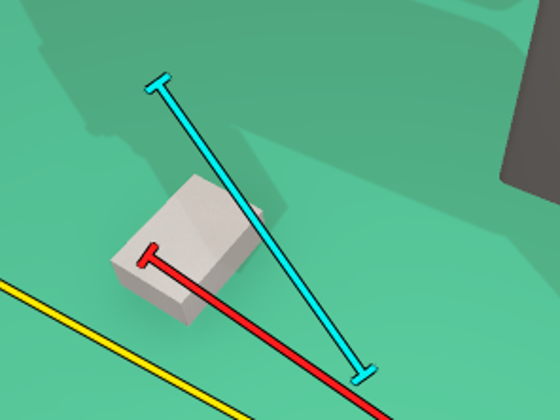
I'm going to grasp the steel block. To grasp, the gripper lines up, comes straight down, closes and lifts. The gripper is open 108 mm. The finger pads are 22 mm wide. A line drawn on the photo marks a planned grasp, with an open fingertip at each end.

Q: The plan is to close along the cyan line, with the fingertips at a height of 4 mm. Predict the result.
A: It's held firmly, and lifts cleanly.
